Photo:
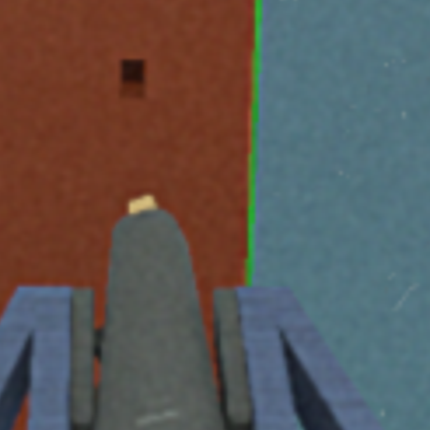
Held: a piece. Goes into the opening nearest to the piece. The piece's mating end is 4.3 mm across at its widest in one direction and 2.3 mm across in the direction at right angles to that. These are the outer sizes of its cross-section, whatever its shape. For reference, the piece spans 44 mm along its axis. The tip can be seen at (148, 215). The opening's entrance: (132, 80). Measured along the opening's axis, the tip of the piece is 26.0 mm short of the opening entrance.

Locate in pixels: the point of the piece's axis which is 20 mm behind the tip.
(155, 339)

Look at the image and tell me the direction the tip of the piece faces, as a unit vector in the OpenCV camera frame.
[0.00, -0.33, 0.94]

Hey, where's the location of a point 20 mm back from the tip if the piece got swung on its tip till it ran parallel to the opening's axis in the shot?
(155, 339)

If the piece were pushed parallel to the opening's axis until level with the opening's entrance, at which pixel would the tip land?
(141, 91)

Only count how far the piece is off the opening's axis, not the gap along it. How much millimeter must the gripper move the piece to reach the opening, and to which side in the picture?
1 mm to the left

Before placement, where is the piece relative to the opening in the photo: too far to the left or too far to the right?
It's too far to the right.

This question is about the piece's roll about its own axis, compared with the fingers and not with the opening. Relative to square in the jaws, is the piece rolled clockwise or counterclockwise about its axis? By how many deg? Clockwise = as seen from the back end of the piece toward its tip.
24° counterclockwise

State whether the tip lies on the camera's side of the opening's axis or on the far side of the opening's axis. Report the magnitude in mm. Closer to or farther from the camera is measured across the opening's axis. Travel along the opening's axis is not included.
1 mm to the far side

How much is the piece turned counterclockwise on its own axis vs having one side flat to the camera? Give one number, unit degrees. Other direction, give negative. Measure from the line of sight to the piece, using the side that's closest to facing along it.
20

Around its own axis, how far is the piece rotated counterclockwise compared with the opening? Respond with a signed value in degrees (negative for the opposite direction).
24

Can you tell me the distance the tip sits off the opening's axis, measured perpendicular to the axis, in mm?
2
